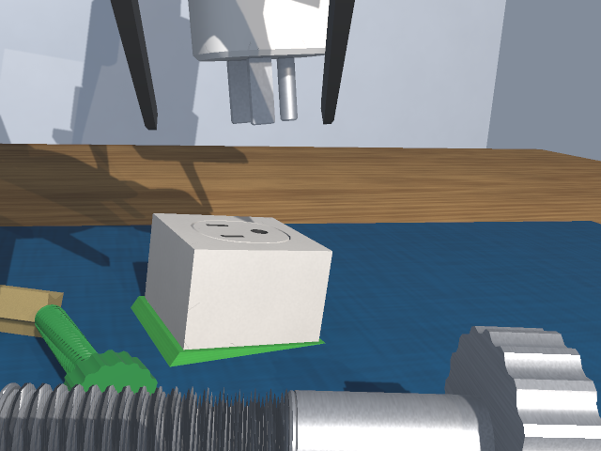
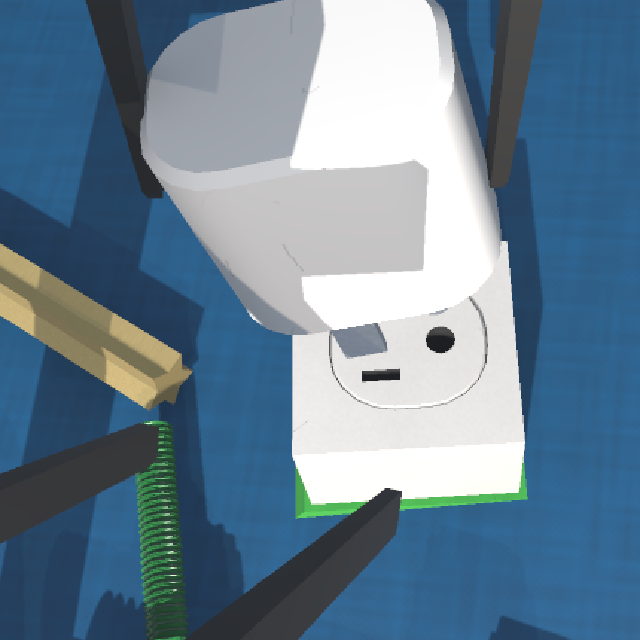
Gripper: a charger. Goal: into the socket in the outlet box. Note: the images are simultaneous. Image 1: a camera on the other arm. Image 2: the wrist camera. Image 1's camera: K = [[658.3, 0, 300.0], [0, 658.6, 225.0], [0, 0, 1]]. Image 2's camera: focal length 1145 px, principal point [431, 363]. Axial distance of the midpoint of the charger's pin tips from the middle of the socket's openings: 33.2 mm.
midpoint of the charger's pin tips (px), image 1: [270, 122]
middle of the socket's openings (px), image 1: [241, 231]
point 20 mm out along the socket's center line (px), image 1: [249, 164]
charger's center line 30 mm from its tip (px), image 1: [262, 6]
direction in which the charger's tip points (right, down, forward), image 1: [0.06, 0.98, 0.21]
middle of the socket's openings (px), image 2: [408, 341]
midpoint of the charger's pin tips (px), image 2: [398, 310]
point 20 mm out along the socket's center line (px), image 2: [402, 288]
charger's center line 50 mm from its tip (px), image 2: [294, 84]
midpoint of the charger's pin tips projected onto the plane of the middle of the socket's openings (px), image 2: [409, 397]
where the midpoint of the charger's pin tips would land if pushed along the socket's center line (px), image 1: [254, 240]
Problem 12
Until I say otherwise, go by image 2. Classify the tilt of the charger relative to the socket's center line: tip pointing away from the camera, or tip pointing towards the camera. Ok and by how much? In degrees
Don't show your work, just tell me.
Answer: towards, 5.3°
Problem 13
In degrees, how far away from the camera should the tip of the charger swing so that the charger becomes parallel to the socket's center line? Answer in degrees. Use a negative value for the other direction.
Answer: +5.3
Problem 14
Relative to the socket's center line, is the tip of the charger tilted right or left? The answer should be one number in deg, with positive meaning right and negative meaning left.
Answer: +9.9
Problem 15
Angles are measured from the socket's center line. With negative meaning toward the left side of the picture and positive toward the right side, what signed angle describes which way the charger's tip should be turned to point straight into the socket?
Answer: -9.9°
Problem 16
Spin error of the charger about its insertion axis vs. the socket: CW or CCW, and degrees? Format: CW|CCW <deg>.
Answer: CCW 2.1
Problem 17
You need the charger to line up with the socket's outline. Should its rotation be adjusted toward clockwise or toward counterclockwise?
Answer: It should be adjusted toward clockwise.
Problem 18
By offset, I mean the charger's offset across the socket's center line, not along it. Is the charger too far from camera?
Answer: No
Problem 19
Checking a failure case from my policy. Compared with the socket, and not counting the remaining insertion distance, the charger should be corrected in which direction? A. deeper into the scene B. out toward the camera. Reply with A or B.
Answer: A
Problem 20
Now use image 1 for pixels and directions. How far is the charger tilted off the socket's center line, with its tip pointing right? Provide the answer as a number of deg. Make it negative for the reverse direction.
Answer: +11.2
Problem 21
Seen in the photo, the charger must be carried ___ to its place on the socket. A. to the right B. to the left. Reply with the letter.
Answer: B
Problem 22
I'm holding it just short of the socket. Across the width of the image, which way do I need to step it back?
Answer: To the left.
